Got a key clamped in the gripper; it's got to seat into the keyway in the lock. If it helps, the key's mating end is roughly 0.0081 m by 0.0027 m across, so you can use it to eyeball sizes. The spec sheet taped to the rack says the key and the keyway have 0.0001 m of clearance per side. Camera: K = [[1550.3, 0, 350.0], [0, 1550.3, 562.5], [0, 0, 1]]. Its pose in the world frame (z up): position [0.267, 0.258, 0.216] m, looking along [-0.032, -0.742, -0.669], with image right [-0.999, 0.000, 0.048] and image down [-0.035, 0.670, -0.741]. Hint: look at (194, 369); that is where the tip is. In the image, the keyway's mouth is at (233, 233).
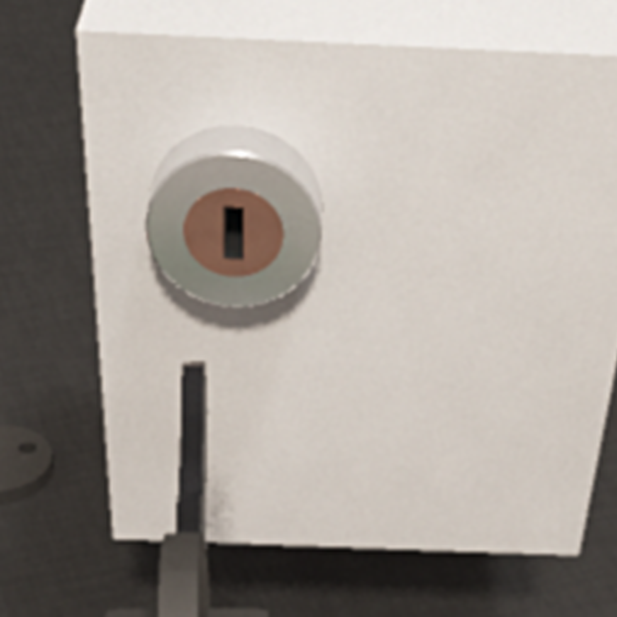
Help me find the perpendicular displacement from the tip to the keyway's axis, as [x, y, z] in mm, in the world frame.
[-2.6, 0.0, -2.4]
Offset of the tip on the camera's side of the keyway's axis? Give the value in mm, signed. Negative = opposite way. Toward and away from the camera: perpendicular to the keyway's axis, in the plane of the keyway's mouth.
2.1
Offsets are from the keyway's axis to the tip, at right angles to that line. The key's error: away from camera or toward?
Toward the camera.
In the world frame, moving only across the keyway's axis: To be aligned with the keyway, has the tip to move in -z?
yes
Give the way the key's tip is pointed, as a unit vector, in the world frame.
[0.05, -0.99, 0.11]
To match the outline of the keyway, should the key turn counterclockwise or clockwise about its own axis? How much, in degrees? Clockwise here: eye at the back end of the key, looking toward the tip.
3° clockwise
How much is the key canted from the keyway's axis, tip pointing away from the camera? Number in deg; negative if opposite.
-6
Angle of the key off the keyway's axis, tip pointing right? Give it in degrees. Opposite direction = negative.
-4
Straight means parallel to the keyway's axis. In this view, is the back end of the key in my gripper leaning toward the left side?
No
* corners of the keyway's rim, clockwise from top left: (222, 206), (244, 206), (244, 259), (223, 258)
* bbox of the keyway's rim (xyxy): [222, 206, 244, 259]
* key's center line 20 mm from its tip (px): (191, 487)
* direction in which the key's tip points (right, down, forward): [-0.05, -0.75, 0.66]
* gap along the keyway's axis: 36.4 mm
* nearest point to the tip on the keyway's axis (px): (216, 385)
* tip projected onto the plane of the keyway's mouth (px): (214, 217)
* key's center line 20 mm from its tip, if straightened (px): (181, 472)
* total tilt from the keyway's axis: 7°
